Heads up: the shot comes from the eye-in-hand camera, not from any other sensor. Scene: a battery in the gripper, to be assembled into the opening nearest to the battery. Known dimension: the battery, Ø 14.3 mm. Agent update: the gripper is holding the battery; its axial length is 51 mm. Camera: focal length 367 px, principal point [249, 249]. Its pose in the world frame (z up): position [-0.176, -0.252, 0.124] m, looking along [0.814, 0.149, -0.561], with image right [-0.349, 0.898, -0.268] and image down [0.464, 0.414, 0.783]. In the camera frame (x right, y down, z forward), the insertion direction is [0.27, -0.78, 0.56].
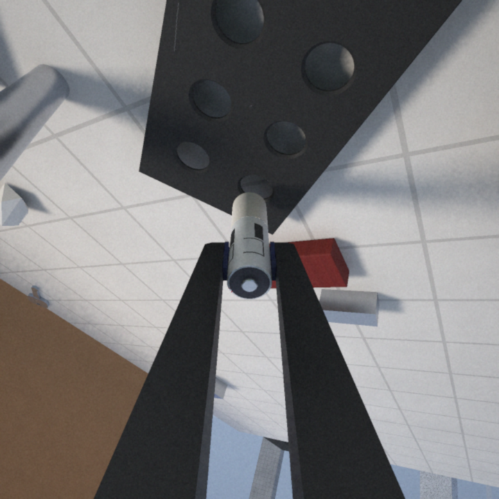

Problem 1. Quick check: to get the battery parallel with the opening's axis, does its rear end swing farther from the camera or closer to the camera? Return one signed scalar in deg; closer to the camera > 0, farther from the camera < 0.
-23
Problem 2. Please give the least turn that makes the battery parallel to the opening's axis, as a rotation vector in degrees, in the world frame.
[7, 23, 0]
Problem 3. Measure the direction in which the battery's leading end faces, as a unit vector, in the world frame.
[0.40, -0.12, -0.91]
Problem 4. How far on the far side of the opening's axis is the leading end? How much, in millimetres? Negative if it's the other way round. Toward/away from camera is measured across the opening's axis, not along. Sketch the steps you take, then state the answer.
Leading end at [249, 207], opening at [255, 189]
Gap along the axis ≈ 9.0 mm
Pushed straight in, it lands at [254, 192]
Its miss has a component of 3.1 px farther from the camera
Scale that way ≈ 1.57 px/mm
Offset = 3.1 / 1.57 = 2.0 mm
Answer: +2.0
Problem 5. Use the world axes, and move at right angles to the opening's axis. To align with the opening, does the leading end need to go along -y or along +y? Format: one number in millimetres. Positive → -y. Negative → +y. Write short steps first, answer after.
Move right ≈ -0.1 mm, along [-0.13, 0.99, 0.00]
Move farther from the camera ≈ -2.0 mm, along [0.99, 0.13, 0.00]
y: -0.1 × 0.99 + -2.0 × 0.13 = -0.4 mm
Answer: +0.4
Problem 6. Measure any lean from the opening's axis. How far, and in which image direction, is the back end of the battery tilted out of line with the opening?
10° to the right
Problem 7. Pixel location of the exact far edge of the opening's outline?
[251, 199]
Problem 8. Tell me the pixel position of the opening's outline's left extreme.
[239, 183]
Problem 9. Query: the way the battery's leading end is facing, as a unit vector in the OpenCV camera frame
[0.00, -0.58, 0.82]
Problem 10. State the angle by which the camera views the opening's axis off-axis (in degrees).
47
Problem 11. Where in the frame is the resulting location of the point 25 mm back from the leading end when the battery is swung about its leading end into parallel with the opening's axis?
[232, 253]
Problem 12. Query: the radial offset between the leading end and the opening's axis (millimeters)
2.0
